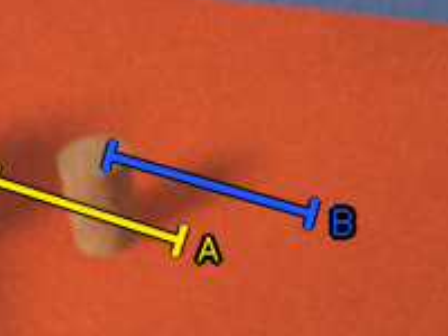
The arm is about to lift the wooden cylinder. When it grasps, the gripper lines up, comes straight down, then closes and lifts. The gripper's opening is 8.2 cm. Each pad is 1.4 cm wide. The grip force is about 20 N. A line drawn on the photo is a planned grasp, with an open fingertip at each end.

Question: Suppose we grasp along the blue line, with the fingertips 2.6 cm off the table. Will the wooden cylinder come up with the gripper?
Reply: No
